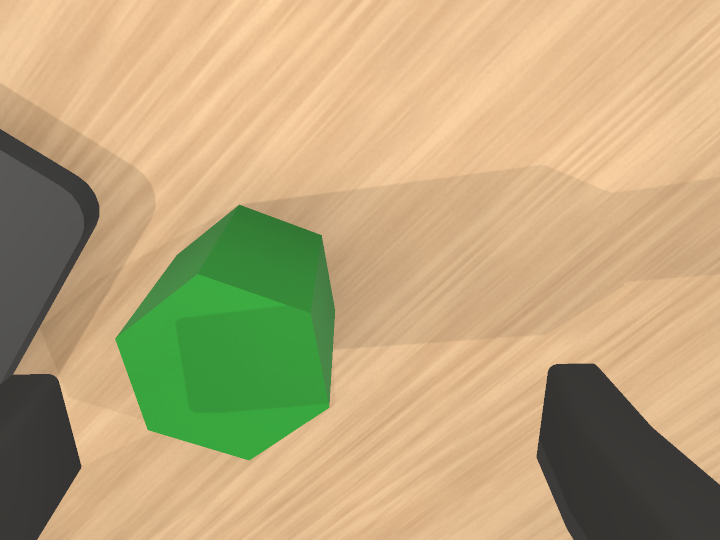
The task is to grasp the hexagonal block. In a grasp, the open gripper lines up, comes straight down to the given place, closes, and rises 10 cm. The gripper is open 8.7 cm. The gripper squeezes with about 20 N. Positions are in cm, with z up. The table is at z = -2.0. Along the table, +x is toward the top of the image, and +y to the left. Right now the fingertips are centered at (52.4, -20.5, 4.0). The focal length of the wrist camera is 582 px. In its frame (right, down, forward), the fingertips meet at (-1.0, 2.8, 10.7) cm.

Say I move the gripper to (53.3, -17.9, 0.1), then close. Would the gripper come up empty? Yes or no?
No
